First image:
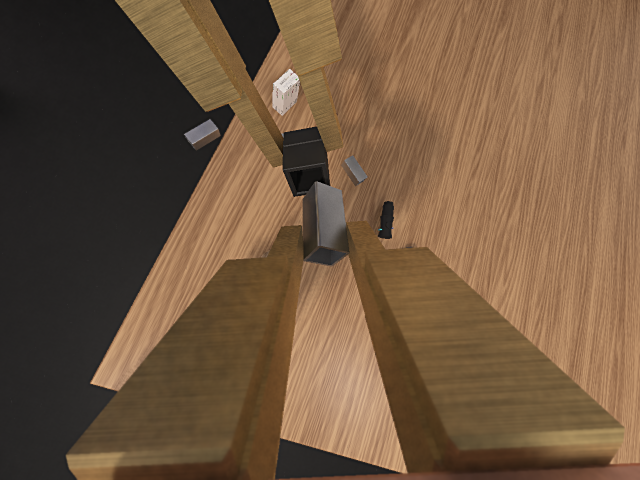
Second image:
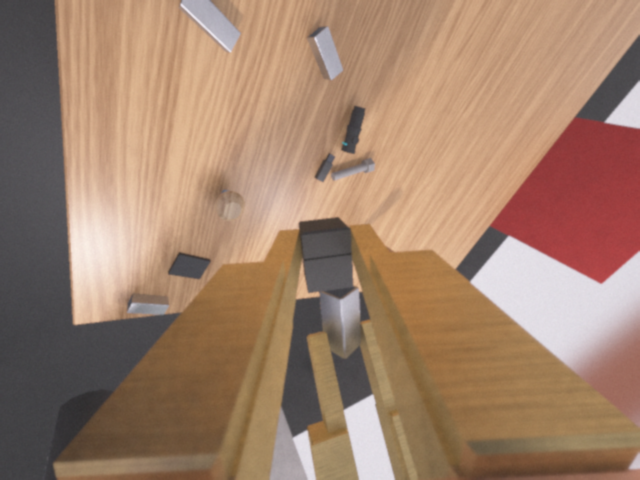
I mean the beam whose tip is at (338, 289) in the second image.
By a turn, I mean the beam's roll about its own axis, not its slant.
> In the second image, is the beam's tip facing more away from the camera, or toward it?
toward
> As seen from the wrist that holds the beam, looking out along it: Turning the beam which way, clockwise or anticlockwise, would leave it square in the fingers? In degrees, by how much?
32 degrees anticlockwise
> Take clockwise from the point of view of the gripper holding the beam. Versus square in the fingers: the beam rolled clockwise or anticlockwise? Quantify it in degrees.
32 degrees clockwise
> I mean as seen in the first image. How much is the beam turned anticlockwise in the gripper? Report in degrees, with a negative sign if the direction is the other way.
-32
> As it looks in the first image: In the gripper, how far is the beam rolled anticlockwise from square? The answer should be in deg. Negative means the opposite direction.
-32
